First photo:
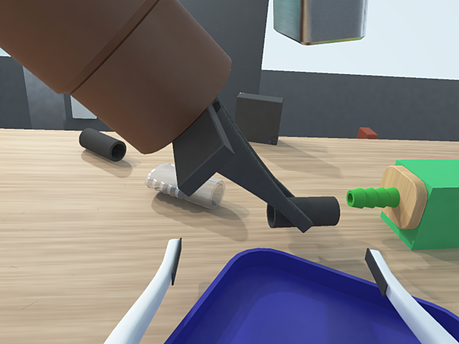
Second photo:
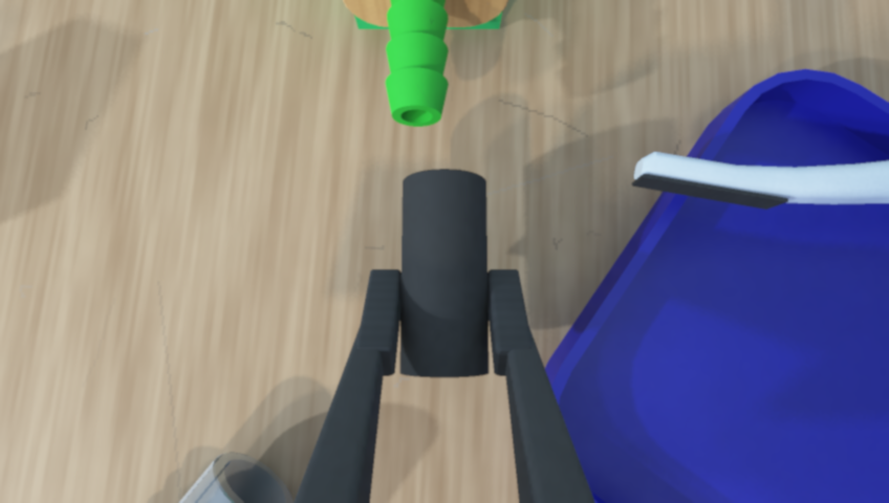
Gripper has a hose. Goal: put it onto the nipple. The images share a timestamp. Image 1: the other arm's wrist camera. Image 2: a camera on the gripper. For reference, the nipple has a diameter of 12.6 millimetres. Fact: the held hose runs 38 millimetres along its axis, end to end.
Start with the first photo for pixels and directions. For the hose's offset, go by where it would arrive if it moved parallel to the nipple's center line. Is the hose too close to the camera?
Yes.
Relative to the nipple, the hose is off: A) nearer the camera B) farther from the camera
A
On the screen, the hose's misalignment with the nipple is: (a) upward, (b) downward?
(b) downward
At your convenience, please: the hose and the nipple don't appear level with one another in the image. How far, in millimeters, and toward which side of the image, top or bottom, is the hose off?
Toward the bottom, 7.1 mm
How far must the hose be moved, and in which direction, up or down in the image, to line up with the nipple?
7.1 mm up
